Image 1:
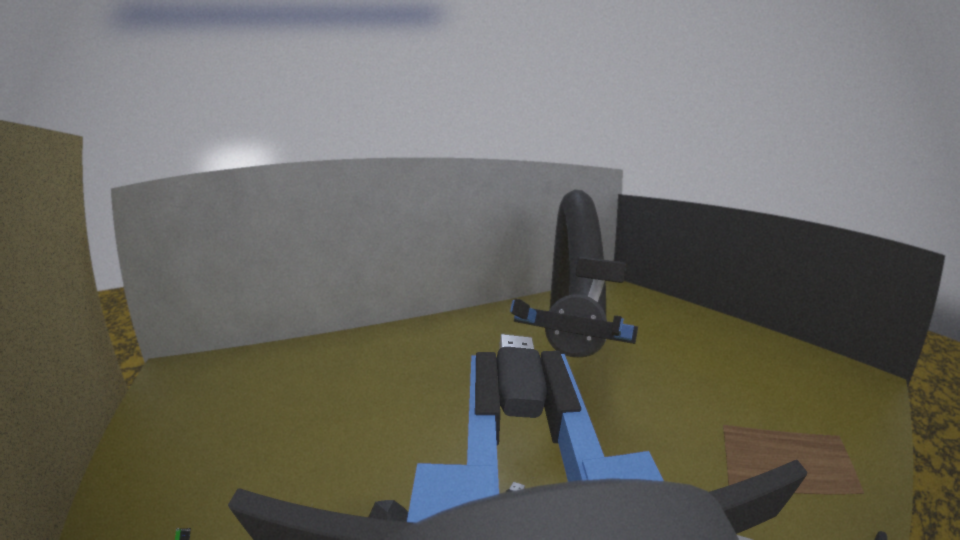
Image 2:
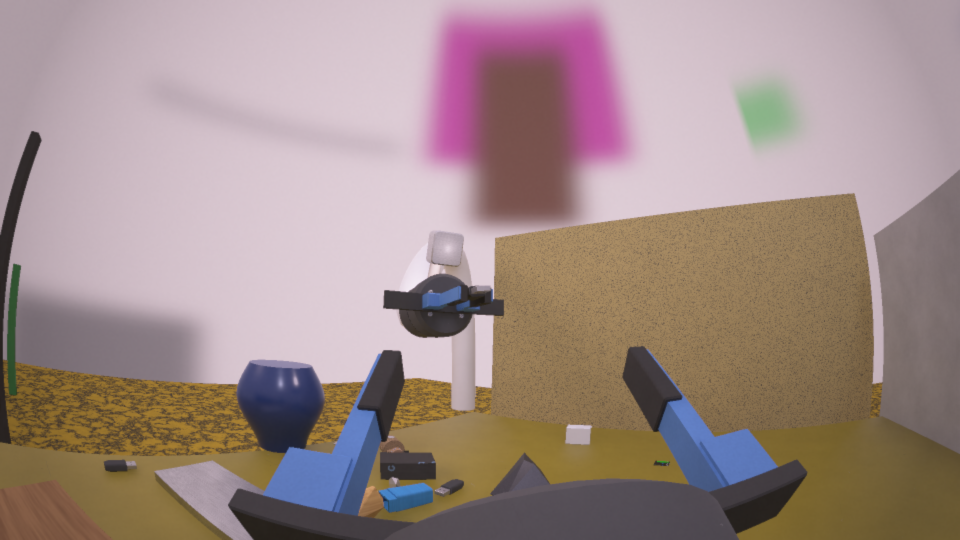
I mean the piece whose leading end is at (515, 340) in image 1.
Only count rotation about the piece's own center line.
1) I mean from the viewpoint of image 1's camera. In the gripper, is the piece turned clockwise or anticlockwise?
Clockwise

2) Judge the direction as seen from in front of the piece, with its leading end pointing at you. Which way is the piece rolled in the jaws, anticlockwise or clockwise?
Anticlockwise
